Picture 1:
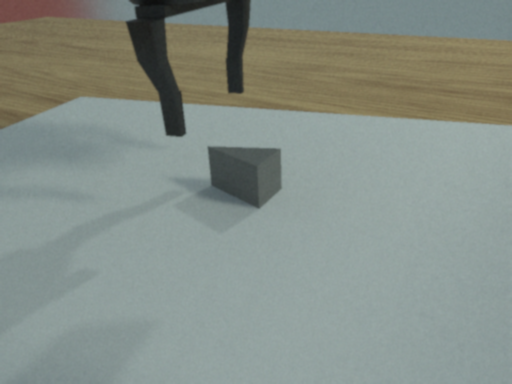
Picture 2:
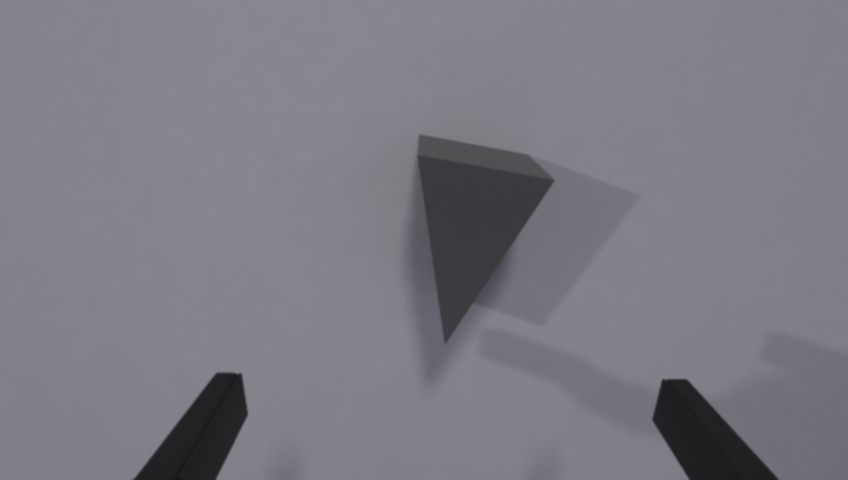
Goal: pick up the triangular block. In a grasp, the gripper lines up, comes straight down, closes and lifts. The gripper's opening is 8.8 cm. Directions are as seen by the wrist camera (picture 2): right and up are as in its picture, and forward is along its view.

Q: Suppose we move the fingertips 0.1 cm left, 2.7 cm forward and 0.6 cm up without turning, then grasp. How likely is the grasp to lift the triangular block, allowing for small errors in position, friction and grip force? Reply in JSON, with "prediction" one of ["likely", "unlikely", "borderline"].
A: {"prediction": "borderline"}

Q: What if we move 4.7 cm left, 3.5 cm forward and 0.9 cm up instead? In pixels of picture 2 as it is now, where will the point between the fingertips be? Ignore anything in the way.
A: (281, 324)

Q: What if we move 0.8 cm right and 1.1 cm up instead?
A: (489, 346)

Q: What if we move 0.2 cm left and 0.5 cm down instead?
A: (444, 421)
